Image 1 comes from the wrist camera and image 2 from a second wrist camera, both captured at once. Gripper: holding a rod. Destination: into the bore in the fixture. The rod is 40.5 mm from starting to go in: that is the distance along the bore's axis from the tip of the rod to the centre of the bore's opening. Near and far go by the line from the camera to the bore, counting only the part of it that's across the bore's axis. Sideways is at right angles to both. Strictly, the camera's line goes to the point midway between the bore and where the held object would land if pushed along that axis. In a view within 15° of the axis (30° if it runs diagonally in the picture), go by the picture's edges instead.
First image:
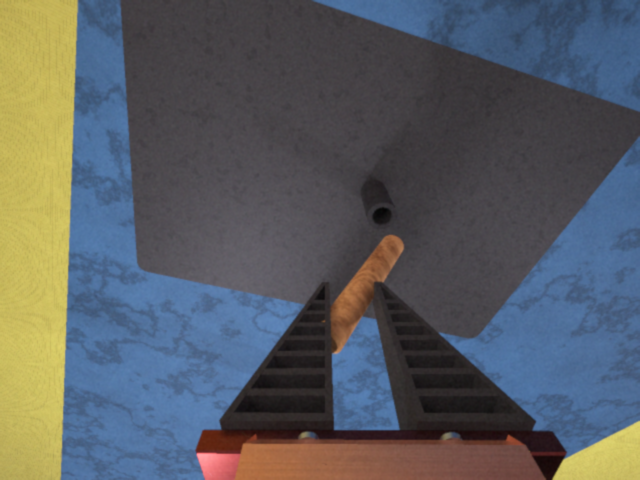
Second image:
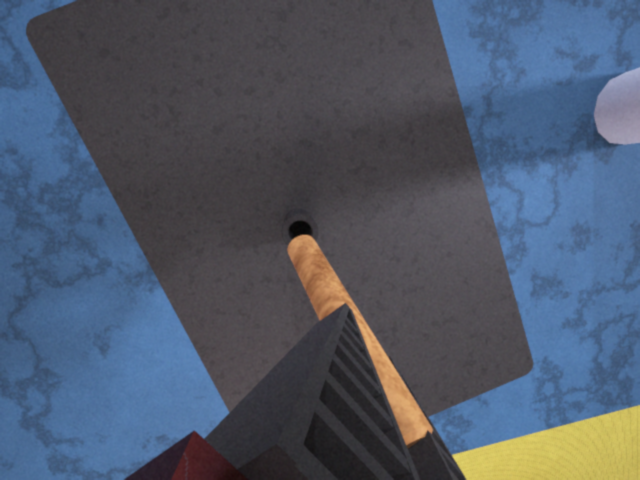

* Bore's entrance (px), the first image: (382, 216)
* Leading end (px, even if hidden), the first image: (393, 244)
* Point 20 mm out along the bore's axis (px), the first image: (387, 229)
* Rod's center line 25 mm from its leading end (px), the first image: (379, 263)
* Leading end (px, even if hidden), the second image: (300, 245)
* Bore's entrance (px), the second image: (300, 232)
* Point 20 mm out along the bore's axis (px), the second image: (301, 237)
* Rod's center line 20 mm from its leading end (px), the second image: (315, 272)
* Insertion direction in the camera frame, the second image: [-0.09, -0.17, 0.98]
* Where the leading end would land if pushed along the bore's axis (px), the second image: (298, 233)
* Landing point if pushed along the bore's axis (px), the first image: (382, 215)
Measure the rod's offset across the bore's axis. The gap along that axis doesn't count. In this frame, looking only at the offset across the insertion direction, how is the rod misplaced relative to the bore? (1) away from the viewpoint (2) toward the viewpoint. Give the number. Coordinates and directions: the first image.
2
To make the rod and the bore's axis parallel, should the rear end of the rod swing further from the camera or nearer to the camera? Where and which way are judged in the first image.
Further
